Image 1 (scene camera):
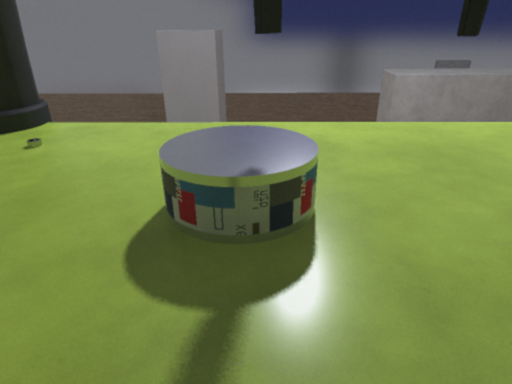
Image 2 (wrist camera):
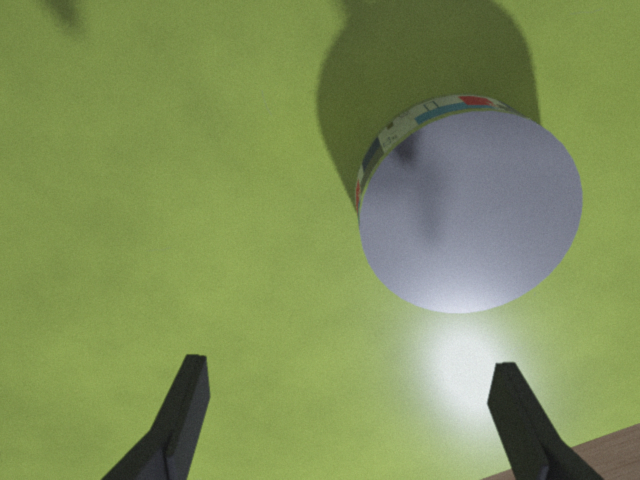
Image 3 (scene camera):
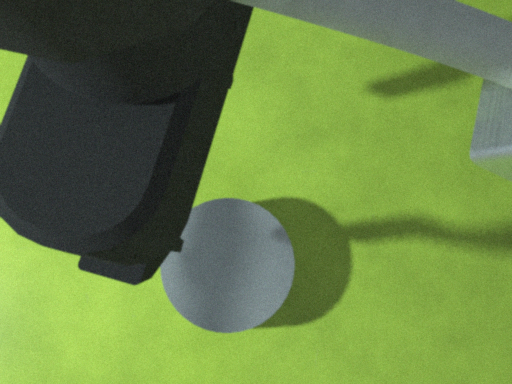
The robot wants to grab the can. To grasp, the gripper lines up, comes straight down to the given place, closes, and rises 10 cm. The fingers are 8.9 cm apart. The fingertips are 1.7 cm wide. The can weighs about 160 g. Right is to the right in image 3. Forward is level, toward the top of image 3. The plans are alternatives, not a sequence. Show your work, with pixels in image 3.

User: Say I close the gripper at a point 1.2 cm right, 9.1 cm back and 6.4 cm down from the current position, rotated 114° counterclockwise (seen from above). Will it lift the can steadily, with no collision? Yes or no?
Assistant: Open fingertips: [148, 334] and [287, 313]
Their height above the table: 2.6 cm
Way in: clear.
The fingers overlap it by 0.9 cm from their tips.
They meet a corner or a slope.
That's too steep for friction to hold.
Answer: No

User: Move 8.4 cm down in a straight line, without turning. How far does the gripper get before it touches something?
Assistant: Path of the gripper's tip: [193, 158] to [205, 189]
Height above the table: 9.0 cm to 0.6 cm
After 5.5 cm, a finger hits the can at [193, 252].
Answer: About 5.5 cm

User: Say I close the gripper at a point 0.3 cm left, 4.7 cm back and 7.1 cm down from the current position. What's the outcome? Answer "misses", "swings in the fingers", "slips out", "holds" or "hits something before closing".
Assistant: Open fingertips: [177, 321] and [216, 191]
Their height above the table: 1.9 cm
Way in: clear.
The fingers overlap it by 1.6 cm from their tips.
Width at the pads: 7.9 cm
Once gripped, the pads press on it about 20° from head-on.
Weight: about 160 g
Center of mass: [228, 265], 2.2 cm horizontally from the middle of where it's gripped
The pads can hold that.
Answer: holds
